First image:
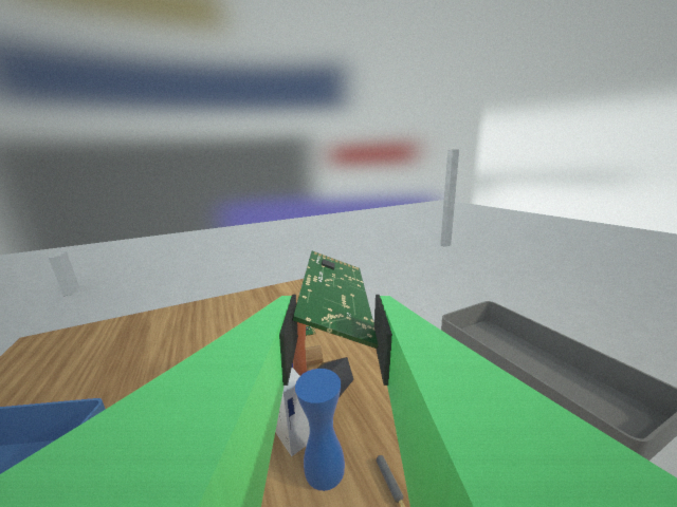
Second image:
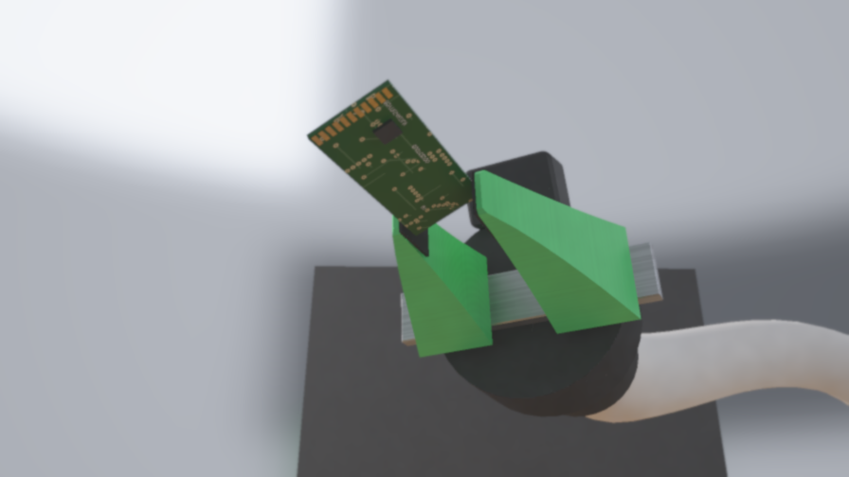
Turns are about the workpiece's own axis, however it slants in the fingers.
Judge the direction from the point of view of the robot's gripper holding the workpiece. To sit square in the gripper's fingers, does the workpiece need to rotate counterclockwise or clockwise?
counterclockwise
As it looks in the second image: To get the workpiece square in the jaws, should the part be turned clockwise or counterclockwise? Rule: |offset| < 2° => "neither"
clockwise
